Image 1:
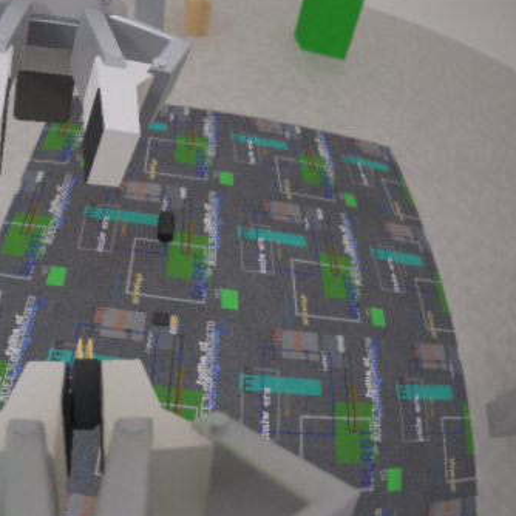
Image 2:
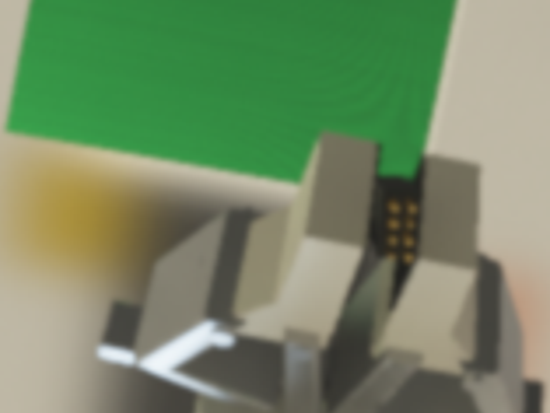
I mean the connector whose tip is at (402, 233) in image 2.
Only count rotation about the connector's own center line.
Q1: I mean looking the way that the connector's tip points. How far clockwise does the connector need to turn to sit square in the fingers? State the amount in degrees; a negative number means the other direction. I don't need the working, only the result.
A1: -9

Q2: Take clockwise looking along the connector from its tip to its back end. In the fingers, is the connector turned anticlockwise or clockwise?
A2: anticlockwise
